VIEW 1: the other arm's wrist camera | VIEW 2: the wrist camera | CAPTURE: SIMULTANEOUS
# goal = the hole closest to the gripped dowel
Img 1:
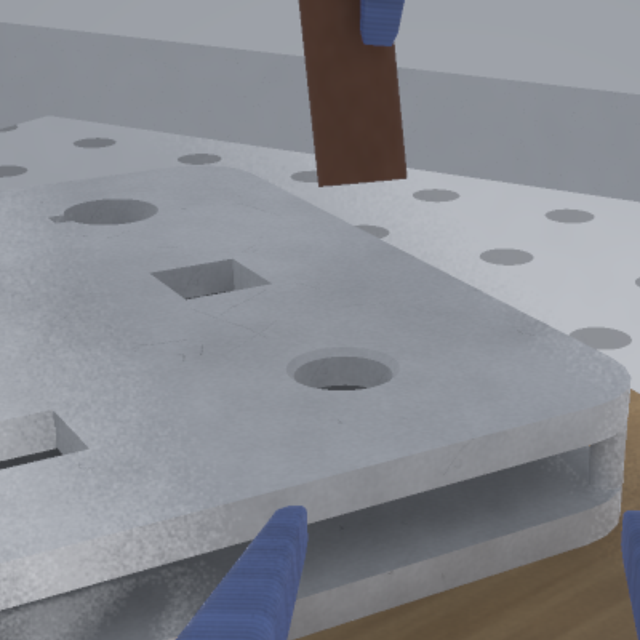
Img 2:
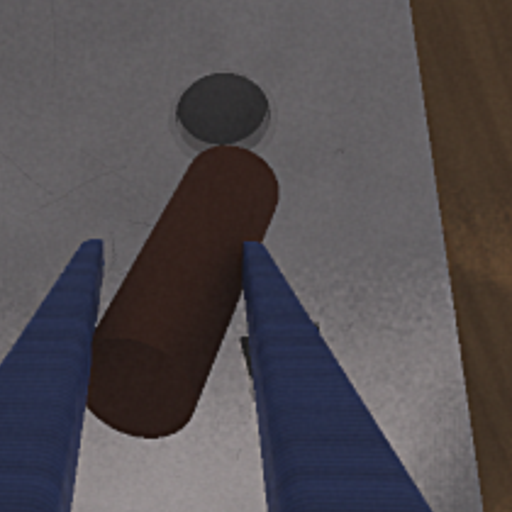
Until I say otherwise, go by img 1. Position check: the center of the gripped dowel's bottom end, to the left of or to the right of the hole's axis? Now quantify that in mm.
right, 3.0 mm

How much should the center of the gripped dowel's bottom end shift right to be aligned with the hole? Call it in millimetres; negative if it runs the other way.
-3.0

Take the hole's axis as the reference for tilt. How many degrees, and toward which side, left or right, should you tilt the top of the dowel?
5.2 degrees, right

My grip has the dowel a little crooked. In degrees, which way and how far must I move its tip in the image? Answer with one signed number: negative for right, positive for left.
5.2°

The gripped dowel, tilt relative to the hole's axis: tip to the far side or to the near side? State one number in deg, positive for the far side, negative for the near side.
-15.4

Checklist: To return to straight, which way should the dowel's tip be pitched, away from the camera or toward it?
The tip should be pitched 15.4° away from the camera.
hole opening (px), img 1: (343, 368)
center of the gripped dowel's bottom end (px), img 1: (363, 182)
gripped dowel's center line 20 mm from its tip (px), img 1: (347, 27)
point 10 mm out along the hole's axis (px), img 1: (342, 300)
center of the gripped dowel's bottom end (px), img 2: (231, 188)
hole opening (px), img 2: (223, 119)
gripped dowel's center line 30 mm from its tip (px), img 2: (161, 332)
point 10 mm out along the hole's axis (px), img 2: (226, 150)
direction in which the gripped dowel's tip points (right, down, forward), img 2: [0.30, -0.50, 0.81]
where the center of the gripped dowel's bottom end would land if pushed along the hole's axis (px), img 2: (223, 99)
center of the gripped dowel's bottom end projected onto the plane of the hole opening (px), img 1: (364, 365)

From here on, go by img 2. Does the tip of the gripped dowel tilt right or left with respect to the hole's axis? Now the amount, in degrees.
right, 16.3°

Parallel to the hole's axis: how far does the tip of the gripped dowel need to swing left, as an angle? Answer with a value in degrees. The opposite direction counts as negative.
16.3

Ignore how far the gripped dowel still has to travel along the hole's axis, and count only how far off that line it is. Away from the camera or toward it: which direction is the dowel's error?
Toward the camera.

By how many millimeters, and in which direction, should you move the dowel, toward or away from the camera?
3.2 mm away from the camera
